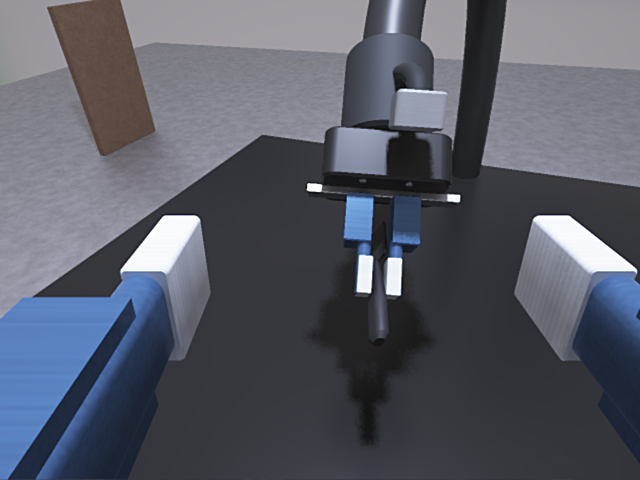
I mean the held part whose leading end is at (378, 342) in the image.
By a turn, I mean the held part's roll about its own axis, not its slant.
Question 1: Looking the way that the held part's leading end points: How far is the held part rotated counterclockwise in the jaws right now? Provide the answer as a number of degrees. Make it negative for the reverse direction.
25
